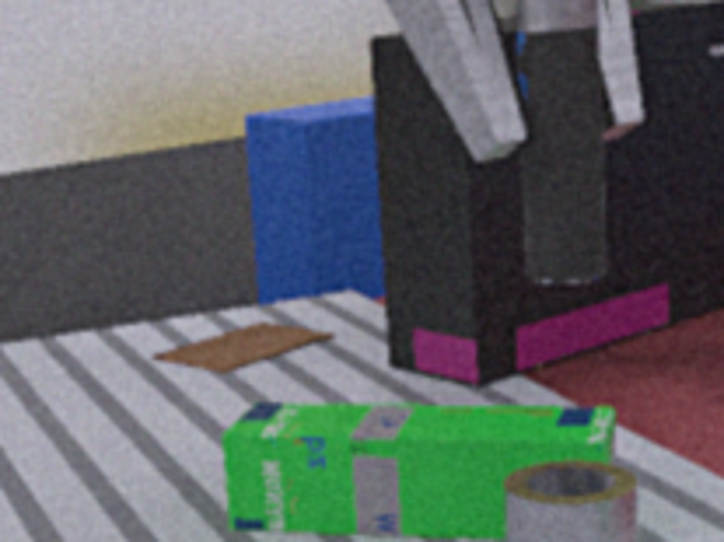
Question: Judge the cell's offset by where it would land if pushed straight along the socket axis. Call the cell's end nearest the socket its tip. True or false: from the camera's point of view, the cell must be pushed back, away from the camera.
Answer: False
